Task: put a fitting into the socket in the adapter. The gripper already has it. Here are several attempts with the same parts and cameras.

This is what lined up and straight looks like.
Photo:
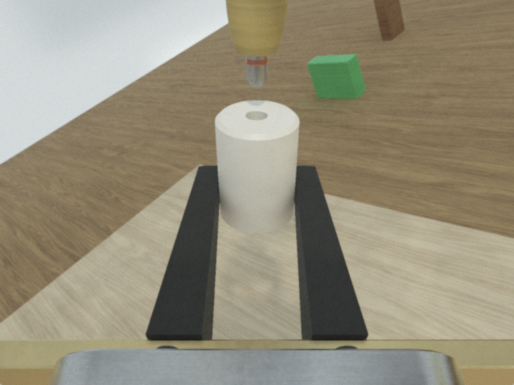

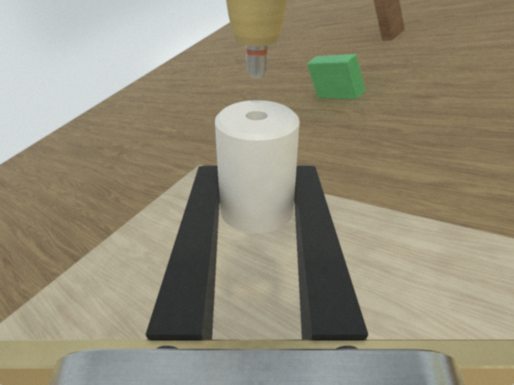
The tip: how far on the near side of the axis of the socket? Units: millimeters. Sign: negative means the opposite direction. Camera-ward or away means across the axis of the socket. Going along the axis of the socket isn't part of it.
+0.1
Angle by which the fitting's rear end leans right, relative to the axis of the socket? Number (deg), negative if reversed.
0
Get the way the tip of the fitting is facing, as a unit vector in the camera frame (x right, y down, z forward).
[0.00, 0.81, 0.58]

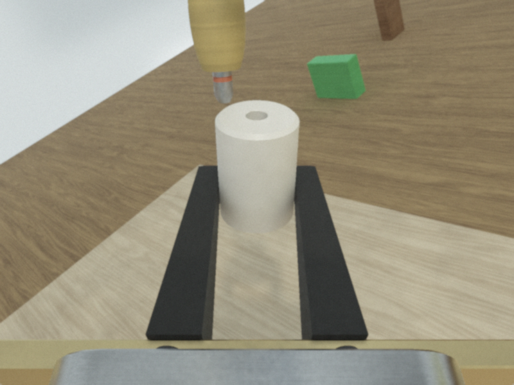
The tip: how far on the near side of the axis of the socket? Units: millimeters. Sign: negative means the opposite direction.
-7.0
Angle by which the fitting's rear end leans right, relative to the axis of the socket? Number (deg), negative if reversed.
-3
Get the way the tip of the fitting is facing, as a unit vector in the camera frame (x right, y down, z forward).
[0.05, 0.90, 0.44]

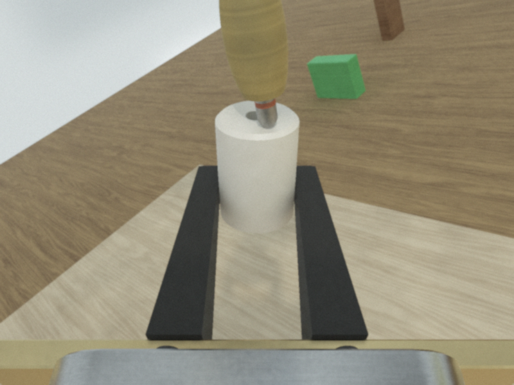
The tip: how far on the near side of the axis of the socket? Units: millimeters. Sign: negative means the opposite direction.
+6.7
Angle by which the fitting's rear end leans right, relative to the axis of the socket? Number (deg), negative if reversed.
-9
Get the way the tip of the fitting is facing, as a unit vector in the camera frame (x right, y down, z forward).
[0.16, 0.80, 0.58]

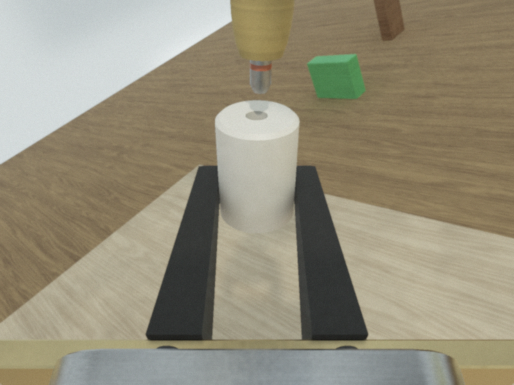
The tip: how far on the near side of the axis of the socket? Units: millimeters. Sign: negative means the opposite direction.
+4.0
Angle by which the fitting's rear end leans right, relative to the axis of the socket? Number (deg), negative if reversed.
+1
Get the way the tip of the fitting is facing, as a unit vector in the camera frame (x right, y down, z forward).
[-0.02, 0.84, 0.55]

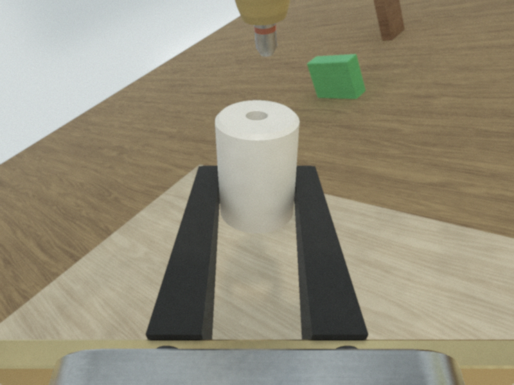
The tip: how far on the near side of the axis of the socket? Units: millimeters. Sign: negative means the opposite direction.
-0.6
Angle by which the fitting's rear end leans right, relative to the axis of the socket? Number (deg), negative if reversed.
-5
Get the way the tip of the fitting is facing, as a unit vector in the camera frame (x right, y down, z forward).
[0.09, 0.73, 0.67]

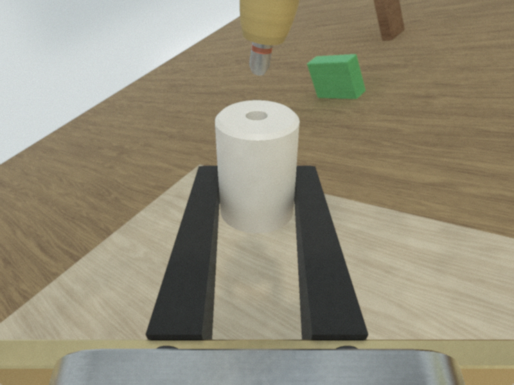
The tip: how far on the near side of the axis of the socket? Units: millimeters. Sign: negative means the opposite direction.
-3.1
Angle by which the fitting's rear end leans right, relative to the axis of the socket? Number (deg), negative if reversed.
+8
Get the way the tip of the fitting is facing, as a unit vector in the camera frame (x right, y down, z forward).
[-0.14, 0.79, 0.60]

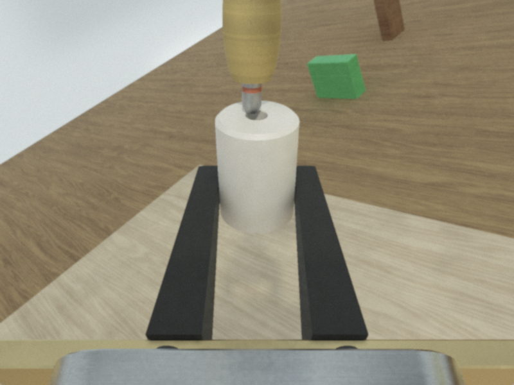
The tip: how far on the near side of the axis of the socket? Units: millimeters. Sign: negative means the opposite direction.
-1.4
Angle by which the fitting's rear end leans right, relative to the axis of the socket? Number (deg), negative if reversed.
0
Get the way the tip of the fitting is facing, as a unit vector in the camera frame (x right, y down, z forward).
[-0.01, 0.86, 0.51]
